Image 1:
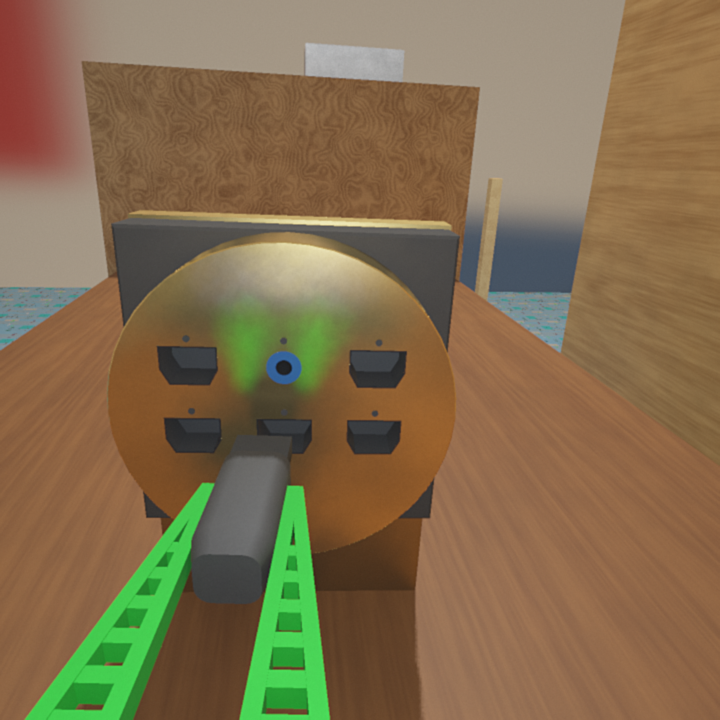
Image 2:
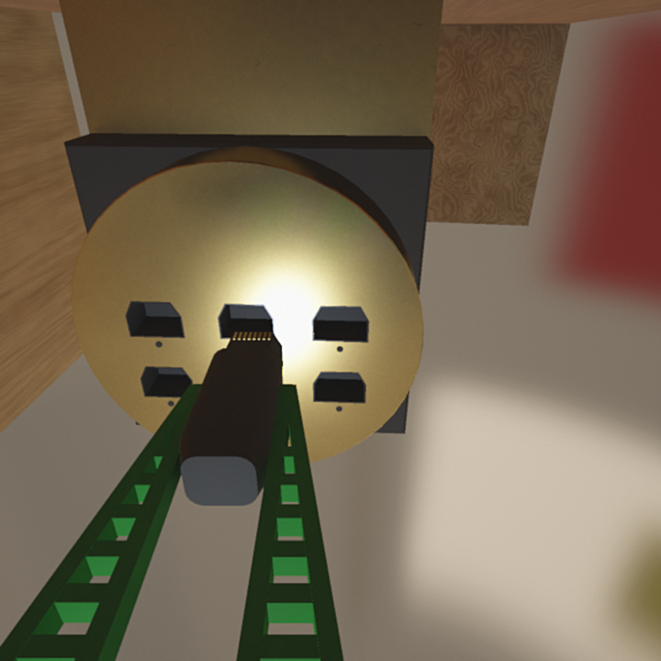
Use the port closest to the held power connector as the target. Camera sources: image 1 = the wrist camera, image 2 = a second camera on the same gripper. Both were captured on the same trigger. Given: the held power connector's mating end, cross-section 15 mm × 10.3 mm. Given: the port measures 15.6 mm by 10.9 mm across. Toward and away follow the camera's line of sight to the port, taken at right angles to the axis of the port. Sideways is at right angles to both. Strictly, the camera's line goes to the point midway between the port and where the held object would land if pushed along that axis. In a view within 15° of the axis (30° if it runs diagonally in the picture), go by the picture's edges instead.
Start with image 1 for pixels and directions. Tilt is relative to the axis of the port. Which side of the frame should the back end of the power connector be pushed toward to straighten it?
Right

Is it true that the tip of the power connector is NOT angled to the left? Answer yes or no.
yes

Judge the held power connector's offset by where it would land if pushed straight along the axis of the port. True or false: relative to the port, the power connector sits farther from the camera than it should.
False

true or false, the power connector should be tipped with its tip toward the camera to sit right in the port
false

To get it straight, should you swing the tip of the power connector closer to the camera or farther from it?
farther

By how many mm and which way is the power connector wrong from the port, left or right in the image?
5 mm left

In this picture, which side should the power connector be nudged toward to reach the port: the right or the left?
It should be nudged toward the right.

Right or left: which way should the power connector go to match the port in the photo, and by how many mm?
Right, 5 mm
